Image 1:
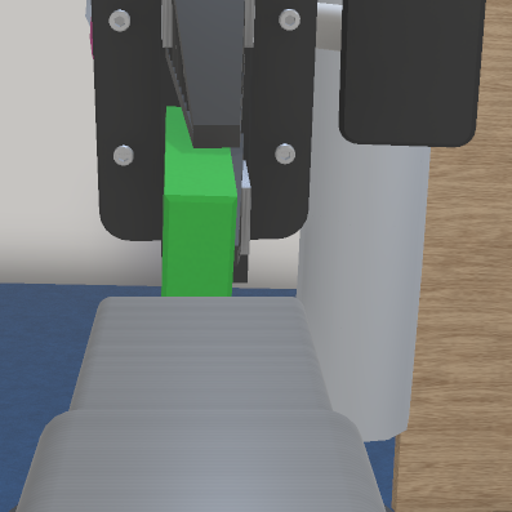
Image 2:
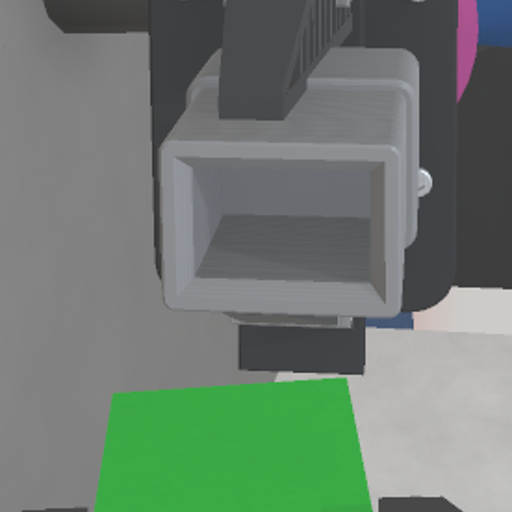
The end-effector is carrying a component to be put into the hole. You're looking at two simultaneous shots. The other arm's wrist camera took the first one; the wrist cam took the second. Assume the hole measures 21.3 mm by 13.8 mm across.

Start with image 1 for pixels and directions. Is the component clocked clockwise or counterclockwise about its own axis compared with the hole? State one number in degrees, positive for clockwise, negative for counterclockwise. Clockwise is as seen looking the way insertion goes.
-2.3
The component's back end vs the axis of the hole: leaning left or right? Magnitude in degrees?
1.7 deg left
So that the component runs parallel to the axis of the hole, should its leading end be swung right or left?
Left
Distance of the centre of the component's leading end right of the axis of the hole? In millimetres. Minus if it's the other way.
-0.3
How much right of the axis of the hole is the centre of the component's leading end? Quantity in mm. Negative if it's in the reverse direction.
-0.3
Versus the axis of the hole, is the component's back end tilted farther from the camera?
No
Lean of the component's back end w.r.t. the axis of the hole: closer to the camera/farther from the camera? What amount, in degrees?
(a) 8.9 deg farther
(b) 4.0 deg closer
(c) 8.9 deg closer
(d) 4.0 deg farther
c
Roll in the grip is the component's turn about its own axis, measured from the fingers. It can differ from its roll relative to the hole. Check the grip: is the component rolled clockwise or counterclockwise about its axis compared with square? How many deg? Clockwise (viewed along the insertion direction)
2.3 deg counterclockwise
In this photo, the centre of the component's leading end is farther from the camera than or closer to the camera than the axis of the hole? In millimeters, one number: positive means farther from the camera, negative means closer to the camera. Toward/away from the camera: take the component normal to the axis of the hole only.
-1.9
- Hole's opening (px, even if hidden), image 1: (200, 424)
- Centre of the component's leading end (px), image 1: (198, 252)
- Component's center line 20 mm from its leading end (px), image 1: (195, 199)
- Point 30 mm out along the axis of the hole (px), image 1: (200, 313)
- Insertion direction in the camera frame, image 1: [0.00, 0.18, -0.98]
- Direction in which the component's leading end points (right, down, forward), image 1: [0.03, 0.33, -0.94]
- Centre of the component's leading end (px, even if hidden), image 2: (233, 444)
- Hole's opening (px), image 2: (279, 230)
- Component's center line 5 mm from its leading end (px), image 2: (234, 478)
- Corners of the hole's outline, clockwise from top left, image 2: (188, 172), (369, 176), (369, 289), (191, 283)
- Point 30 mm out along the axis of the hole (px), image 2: (244, 336)
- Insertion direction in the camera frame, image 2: [0.12, -0.15, 0.98]
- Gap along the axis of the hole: 50.2 mm
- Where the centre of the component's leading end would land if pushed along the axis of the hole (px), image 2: (295, 233)
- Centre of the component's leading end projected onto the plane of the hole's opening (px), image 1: (197, 407)
